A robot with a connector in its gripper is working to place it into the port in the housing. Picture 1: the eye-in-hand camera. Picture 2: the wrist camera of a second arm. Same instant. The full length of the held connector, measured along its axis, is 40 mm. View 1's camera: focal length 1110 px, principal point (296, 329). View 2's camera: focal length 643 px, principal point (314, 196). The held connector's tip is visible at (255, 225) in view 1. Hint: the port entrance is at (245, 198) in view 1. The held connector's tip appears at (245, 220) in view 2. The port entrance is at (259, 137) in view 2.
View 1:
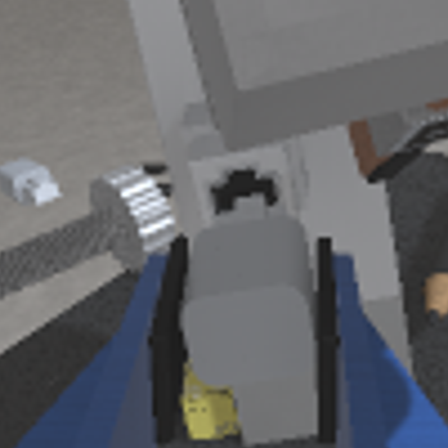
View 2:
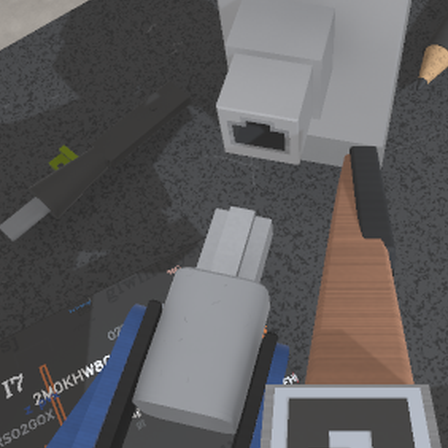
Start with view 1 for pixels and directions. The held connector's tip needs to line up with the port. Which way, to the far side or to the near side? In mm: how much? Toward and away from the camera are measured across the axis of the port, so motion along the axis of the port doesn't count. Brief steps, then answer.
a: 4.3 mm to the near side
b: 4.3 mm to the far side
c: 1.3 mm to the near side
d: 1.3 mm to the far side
View 1: tip at (255, 225), port at (245, 198)
View 2: tip at (245, 220), port at (259, 137)
Let g be the gap along the axis, d the offset away from view 1's camera, and s the offset to the right in view 1
s ≈ 2.2 mm
In view 1 it looks 4.4 mm out along the axis: 0.36 g + 0.93 d - 0.01 s = 4.4
In view 2 it looks 17.1 mm out along the axis: 0.83 g + 0.55 d = 17.1
Solving: g = 23.5 mm, d = -4.3 mm
=> b
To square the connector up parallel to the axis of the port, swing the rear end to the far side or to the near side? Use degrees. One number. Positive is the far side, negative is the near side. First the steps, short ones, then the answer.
If it were straight, the connector would be seen about 22° from end-on
It's seen about 23° from end-on
Its rear end leans 23 - 22 = 1° to the far side, so its tip points to the near side
=> -1
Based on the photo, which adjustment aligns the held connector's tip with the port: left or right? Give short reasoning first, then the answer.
Tip at (255, 225), port at (245, 198)
Gap along the axis ≈ 23.3 mm
Pushed straight in, it lands at (257, 178)
Its miss has a component of 11.4 px right
Scale that way ≈ 5.28 px/mm
Offset = 11.4 / 5.28 = 2.2 mm
=> Left
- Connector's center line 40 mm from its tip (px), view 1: (249, 337)
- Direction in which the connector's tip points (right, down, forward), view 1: [-0.01, -0.47, 0.88]
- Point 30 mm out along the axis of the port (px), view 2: (224, 254)
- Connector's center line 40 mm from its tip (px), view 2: (185, 417)
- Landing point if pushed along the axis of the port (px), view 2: (271, 130)
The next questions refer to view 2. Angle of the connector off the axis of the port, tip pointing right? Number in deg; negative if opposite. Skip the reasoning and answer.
1
